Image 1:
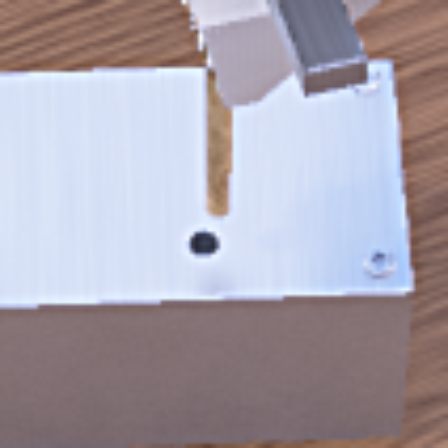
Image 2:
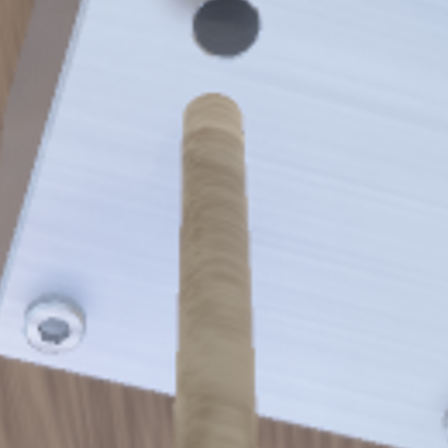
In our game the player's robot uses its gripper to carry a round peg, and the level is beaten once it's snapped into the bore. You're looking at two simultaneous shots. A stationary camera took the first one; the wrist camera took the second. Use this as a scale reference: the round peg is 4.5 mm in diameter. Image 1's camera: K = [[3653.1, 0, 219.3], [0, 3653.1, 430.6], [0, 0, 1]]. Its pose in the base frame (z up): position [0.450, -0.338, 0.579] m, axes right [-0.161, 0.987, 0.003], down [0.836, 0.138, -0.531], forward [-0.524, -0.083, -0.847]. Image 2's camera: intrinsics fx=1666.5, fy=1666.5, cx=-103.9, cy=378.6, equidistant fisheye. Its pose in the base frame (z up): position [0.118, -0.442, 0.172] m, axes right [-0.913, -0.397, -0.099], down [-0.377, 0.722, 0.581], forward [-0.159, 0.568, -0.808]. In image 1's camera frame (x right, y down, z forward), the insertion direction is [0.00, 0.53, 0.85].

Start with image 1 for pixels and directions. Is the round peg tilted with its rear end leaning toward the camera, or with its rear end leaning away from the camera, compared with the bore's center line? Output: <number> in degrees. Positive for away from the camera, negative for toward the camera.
-3

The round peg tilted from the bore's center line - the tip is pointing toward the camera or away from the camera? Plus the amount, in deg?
3° away

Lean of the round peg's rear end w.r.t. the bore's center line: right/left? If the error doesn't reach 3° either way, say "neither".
neither

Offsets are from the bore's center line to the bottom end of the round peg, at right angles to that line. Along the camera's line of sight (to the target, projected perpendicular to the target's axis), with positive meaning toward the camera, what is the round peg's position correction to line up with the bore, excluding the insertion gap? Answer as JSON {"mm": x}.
{"mm": -1}

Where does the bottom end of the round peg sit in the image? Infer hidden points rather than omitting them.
(218, 208)

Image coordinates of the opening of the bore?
(203, 242)

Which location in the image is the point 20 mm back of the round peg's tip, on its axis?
(218, 145)

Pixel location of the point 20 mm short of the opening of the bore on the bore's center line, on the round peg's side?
(203, 176)

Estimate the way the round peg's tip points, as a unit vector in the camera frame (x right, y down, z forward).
[0.00, 0.48, 0.88]

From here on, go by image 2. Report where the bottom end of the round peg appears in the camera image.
(212, 118)

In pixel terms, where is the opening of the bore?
(226, 27)

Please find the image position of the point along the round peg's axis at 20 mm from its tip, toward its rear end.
(214, 252)

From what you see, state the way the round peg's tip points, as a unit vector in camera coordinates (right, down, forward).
[0.16, -0.56, 0.81]

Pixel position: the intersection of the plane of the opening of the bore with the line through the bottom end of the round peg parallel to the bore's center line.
(202, 50)

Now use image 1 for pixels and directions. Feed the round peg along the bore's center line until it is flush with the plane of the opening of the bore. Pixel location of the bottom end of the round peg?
(218, 248)
